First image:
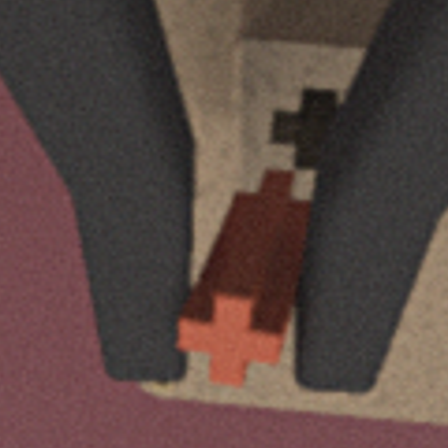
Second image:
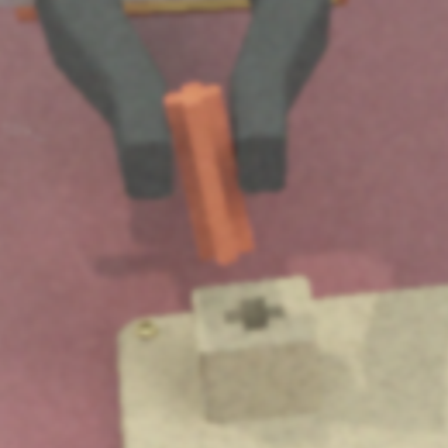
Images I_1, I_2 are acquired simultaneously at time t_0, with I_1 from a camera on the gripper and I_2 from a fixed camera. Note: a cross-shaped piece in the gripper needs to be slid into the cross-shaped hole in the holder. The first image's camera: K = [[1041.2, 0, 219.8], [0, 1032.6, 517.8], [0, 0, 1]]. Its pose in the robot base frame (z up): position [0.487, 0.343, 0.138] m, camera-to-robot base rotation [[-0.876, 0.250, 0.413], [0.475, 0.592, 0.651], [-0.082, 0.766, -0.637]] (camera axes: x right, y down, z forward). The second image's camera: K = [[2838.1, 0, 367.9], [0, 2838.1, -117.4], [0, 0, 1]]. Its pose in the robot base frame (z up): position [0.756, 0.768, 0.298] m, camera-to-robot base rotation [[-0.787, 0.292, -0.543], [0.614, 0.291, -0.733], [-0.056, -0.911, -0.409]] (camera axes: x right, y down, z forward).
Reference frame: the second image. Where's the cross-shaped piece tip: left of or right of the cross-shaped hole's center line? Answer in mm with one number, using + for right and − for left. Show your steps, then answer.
Tip at (226, 252), cross-shaped hole at (254, 314)
Gap along the axis ≈ 14.5 mm
Pushed straight in, it lands at (233, 322)
Its miss has a component of 21.7 px left
Scale that way ≈ 5.57 px/mm
Offset = 21.7 / 5.57 = 3.9 mm
Final answer: -3.9
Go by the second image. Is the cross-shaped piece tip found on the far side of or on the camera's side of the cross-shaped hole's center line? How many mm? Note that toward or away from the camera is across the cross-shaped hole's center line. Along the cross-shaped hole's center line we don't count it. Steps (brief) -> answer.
The second image: tip at (226, 252), cross-shaped hole at (254, 314)
The first image: tip at (276, 208), cross-shaped hole at (315, 130)
Let g be the gap along the axis, d the offset away from the second image's camera, and s the offset to the right in the second image
s ≈ -3.9 mm
In the second image it looks 11.1 mm out along the axis: 0.84 g + 0.54 d = 11.1
In the first image it looks 8.5 mm out along the axis: 0.49 g - 0.86 d + 0.09 s = 8.5
Solving: g = 14.5 mm, d = -2.0 mm
Final answer: 2.0 mm to the camera's side
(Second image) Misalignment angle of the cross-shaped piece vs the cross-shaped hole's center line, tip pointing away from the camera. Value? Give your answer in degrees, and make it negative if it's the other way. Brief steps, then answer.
If it were straight, the cross-shaped piece would be seen about 59° from end-on
It's seen about 68° from end-on
Its tail end leans 68 - 59 = 9° away from the camera, so its tip points towards the camera
Final answer: -9
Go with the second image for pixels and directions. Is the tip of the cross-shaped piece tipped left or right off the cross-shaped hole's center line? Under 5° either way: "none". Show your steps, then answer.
Tip at (226, 252)
30 mm back along its center line: (192, 96)
If it were straight, that would be at (213, 104)
The difference has a component of 20.7 px left
At about 5.77 px/mm, that's 20.7 / 5.77 = 3.6 mm
Its tail end leans asin(3.6 / 30) = 7° that way, so its tip points right
Final answer: Right
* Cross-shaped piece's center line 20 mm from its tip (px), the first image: (247, 290)
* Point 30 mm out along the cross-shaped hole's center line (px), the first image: (309, 282)
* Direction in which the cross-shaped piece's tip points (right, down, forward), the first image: [0.19, -0.64, 0.75]
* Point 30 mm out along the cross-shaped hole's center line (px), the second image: (241, 169)
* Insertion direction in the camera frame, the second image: [0.06, 0.91, 0.41]
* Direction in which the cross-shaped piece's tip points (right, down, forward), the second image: [0.19, 0.95, 0.26]
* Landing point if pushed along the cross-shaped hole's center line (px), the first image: (282, 142)
